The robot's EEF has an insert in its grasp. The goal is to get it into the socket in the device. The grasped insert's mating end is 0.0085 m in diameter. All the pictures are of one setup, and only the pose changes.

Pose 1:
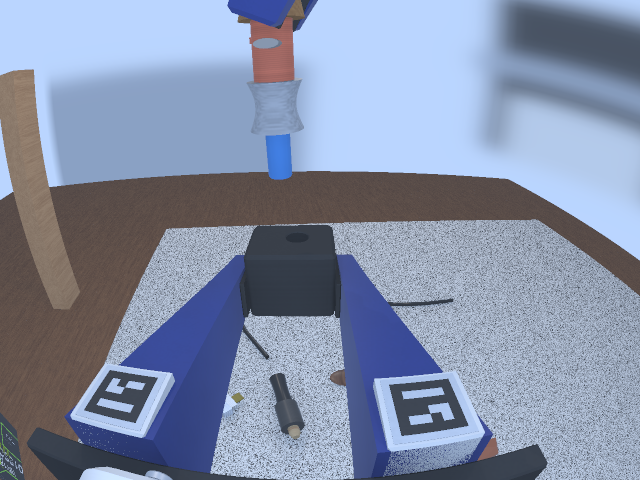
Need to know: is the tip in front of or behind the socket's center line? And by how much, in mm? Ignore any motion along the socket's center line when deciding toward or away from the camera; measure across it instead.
Behind, 2 mm
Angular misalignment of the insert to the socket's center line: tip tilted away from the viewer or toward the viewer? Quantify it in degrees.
Away, 6°
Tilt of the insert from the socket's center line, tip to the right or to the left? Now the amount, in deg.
Right, 2°
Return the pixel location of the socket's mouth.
[297, 236]

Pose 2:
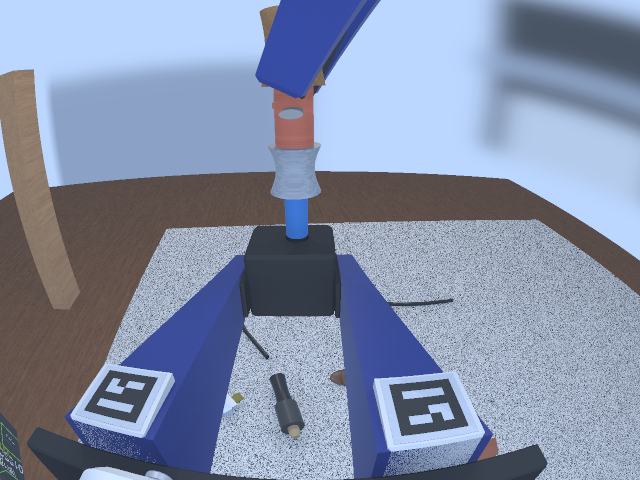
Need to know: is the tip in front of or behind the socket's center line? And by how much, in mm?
0 mm
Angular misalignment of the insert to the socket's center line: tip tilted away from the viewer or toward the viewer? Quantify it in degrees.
0°
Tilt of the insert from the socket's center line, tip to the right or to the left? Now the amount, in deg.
0°
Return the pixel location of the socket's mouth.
[297, 236]

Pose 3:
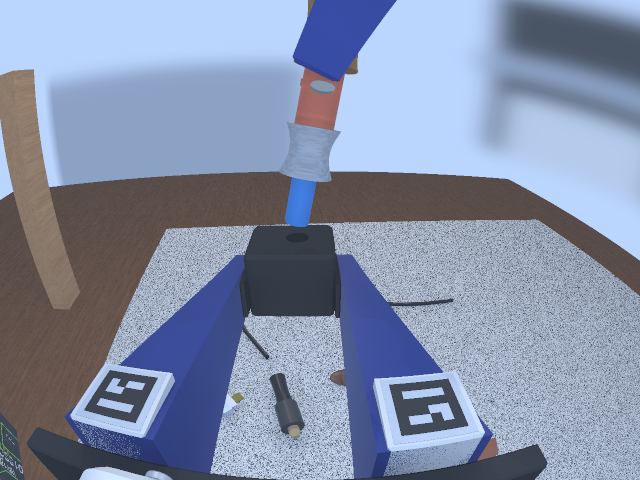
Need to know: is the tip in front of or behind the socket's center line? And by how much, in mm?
In front, 6 mm
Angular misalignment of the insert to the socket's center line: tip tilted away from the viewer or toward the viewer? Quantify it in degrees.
Toward, 5°
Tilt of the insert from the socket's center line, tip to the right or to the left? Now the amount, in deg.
Left, 11°
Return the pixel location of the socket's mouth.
[297, 236]

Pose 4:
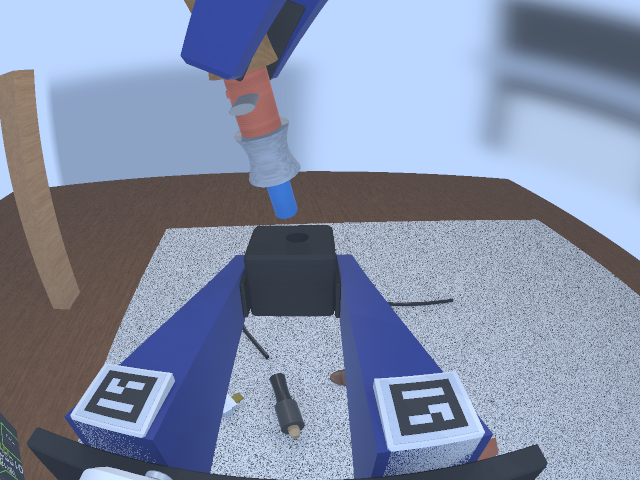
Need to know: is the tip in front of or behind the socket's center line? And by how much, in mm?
Behind, 1 mm
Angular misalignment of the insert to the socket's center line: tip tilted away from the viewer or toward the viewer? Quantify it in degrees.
Away, 13°
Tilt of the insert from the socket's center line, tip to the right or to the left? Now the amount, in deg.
Right, 12°
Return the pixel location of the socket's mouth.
[297, 236]

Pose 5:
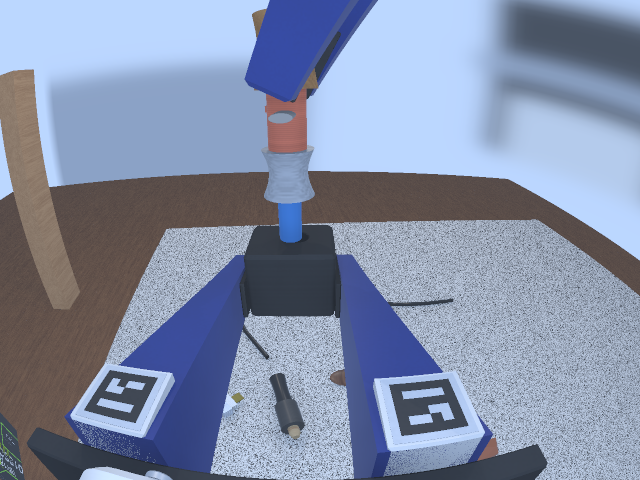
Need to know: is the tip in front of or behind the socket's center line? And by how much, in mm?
In front, 1 mm
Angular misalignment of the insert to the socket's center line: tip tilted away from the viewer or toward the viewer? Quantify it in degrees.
0°
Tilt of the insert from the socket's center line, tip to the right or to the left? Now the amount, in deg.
0°
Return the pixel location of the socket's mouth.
[297, 236]

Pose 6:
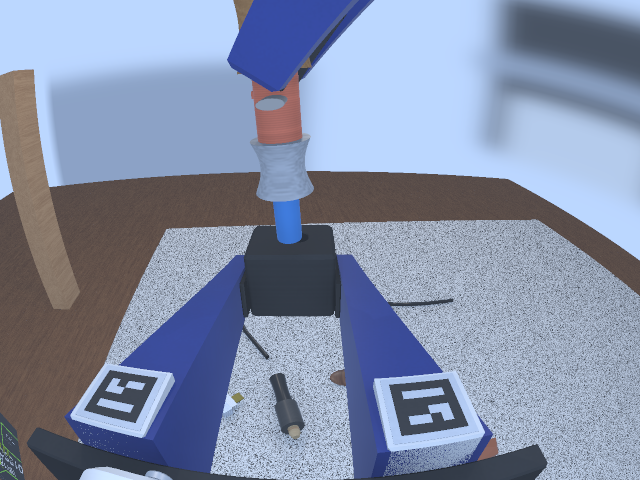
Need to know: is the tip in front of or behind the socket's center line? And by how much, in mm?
In front, 13 mm
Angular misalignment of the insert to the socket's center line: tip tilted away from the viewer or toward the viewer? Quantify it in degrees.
Away, 3°
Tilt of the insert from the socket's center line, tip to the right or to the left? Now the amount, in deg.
Right, 3°
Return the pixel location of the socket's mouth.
[297, 236]

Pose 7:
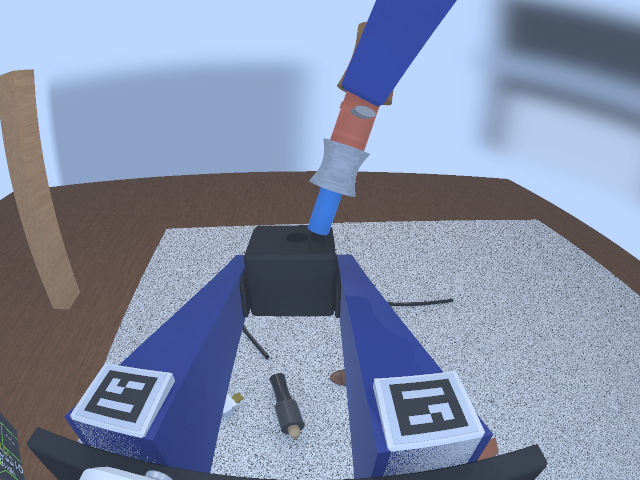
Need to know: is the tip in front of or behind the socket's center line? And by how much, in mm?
Behind, 1 mm
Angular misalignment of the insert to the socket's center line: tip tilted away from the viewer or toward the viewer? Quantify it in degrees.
Toward, 10°
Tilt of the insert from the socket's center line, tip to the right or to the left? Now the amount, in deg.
Left, 19°
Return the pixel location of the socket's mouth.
[297, 236]

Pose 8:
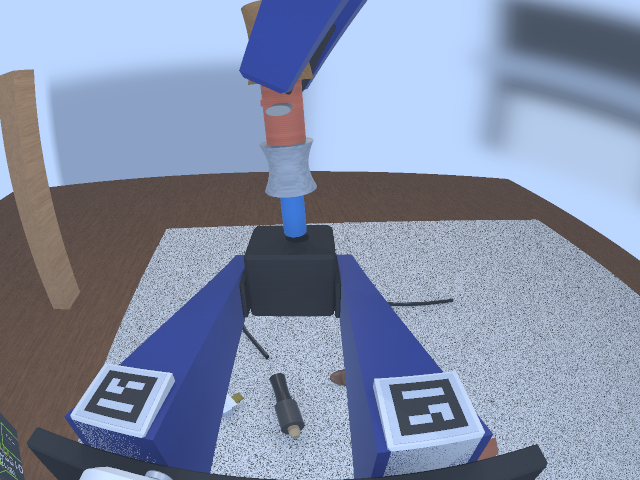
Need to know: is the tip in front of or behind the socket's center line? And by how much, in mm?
In front, 2 mm
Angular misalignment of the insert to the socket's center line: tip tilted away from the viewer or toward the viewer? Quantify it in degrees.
Away, 1°
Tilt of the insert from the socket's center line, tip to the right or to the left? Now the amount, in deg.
Right, 4°
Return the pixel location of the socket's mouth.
[297, 236]
